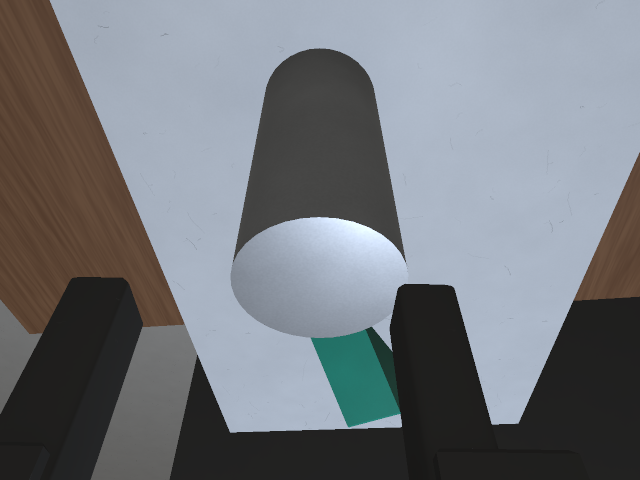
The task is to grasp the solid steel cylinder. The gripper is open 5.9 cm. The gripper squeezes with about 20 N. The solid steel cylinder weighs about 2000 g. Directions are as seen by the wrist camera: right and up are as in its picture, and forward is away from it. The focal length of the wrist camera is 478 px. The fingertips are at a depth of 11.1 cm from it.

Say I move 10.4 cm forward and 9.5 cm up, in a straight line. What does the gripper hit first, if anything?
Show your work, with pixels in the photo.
Path of the gripper's tip: (266, 300) to (292, 59)
Height above the table: 14.0 cm to -0.1 cm
After 2.4 cm, a finger hits the solid steel cylinder at (386, 253).
Answer: The solid steel cylinder

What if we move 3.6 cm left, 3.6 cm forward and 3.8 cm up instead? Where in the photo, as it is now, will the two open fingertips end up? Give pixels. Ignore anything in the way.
(67, 159) and (259, 164)

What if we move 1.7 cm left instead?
(67, 298) and (321, 303)

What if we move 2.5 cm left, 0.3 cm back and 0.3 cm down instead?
(24, 312) and (285, 317)

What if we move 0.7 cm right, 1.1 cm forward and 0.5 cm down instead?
(184, 310) and (414, 315)

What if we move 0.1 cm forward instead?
(140, 297) and (391, 302)

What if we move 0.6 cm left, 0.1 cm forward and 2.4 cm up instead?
(114, 193) and (364, 199)

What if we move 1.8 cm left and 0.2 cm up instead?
(59, 289) and (314, 294)

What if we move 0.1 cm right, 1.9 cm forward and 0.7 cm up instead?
(170, 265) and (385, 269)
